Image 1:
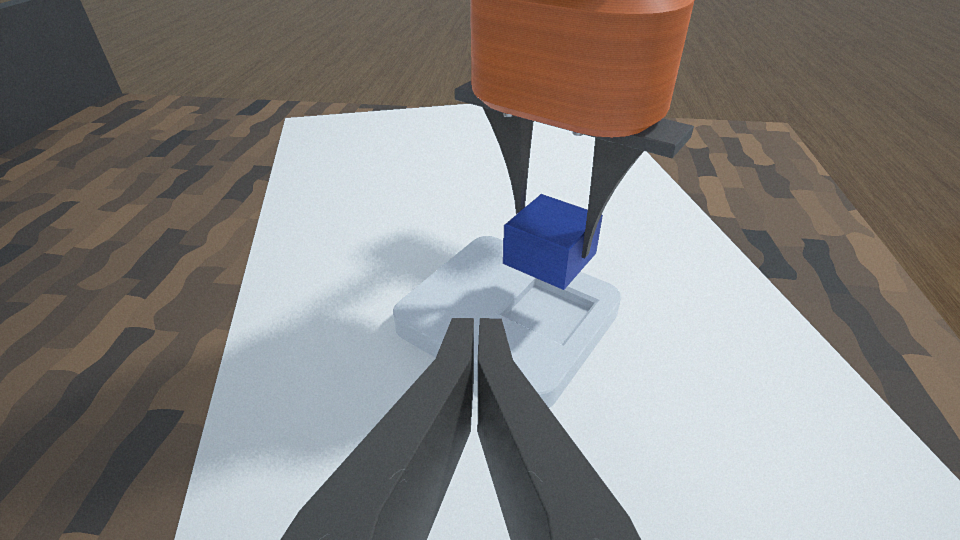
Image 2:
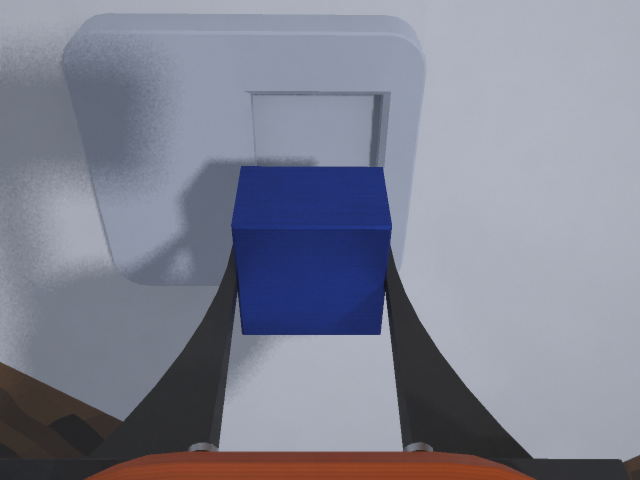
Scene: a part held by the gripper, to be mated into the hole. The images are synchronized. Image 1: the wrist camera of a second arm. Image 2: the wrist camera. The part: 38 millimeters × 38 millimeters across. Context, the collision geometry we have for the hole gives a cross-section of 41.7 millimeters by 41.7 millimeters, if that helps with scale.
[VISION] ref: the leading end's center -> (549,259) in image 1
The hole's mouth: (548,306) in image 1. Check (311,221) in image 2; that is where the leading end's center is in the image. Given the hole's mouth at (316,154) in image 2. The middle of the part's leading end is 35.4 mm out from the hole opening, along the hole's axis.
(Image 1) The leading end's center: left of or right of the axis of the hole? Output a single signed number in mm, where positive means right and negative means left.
-2
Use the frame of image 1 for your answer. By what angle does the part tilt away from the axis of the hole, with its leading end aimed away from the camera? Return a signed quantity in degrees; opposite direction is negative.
0
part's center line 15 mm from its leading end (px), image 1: (552,237)
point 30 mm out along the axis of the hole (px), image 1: (552,267)
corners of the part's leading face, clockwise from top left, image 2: (243,166), (380,167), (371,269), (251,268)
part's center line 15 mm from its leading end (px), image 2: (311,255)
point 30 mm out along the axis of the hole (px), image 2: (317,208)
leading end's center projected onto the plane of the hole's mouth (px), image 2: (311,156)
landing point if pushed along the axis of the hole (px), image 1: (545,305)
